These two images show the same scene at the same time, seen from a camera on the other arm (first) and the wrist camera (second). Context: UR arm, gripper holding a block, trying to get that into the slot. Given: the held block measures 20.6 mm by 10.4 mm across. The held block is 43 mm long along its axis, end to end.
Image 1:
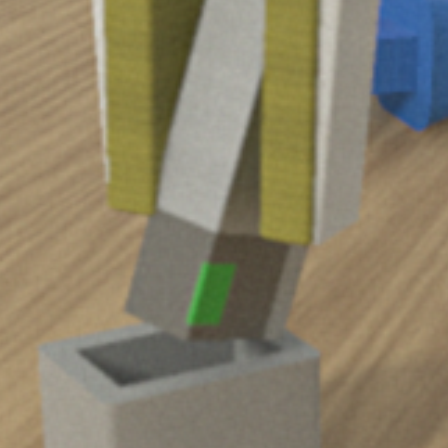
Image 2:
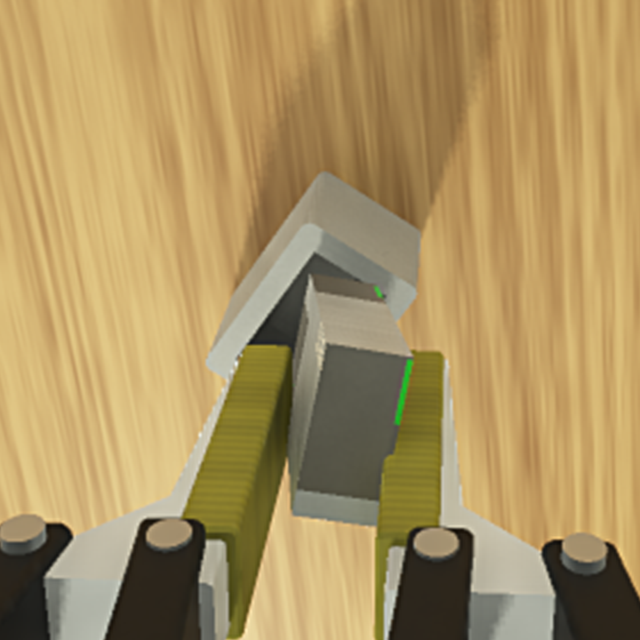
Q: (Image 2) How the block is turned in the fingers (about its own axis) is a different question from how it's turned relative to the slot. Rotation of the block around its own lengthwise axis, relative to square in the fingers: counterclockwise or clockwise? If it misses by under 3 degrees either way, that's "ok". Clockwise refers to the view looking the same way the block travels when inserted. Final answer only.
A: clockwise
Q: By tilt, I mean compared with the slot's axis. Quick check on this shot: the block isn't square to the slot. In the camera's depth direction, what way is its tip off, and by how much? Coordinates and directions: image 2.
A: Away from the camera, 18°
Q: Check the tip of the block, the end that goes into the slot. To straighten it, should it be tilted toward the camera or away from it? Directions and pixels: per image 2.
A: Toward the camera
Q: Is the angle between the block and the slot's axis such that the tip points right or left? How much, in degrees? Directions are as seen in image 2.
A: left, 6 degrees
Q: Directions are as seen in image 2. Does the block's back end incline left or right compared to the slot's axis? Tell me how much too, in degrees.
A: right, 6 degrees
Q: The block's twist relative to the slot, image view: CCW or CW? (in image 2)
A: CCW
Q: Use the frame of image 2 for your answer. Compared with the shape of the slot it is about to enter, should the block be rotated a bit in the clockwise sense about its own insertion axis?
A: Yes
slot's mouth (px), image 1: (180, 350)
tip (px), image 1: (204, 325)
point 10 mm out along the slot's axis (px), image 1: (178, 278)
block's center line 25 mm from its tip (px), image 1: (257, 136)
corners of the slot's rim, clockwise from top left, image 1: (74, 350), (234, 315), (284, 350), (120, 388)
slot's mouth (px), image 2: (309, 328)
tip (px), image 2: (330, 343)
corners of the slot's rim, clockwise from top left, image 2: (314, 251), (386, 296), (305, 401), (234, 360)
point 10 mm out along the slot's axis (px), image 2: (301, 362)
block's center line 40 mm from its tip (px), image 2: (350, 427)
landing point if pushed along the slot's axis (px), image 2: (333, 329)
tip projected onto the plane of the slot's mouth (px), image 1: (205, 356)
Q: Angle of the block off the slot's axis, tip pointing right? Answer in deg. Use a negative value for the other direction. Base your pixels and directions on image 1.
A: -16
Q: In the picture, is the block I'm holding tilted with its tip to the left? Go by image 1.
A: Yes
